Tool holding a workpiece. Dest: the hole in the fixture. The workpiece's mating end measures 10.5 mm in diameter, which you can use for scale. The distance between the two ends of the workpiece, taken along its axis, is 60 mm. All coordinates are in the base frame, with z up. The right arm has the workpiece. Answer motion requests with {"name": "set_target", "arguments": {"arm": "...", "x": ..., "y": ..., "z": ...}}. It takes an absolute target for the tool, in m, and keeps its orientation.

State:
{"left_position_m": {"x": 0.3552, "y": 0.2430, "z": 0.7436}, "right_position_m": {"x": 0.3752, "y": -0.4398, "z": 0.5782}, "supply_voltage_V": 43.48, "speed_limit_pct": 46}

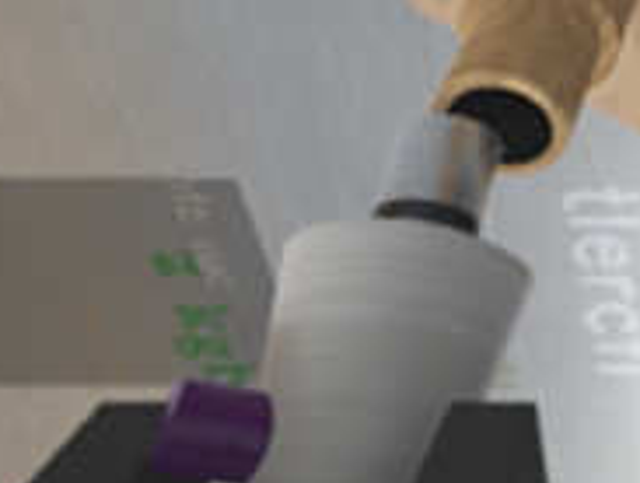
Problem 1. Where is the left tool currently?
{"x": 0.3552, "y": 0.2430, "z": 0.7436}
